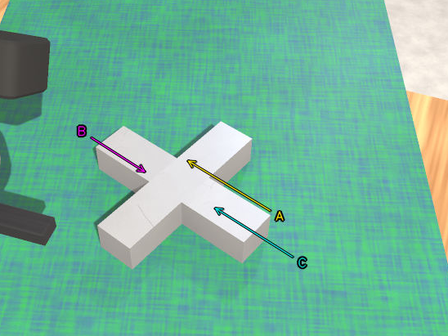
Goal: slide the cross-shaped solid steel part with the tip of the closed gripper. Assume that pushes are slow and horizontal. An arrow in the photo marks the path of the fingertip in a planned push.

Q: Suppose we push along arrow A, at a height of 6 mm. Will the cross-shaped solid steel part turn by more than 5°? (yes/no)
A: yes
